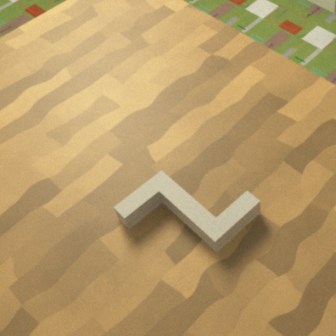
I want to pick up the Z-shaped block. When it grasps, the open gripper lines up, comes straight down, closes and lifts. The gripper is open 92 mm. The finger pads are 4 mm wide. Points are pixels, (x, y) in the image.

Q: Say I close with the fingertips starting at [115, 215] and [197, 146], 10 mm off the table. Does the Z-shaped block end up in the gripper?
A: No.
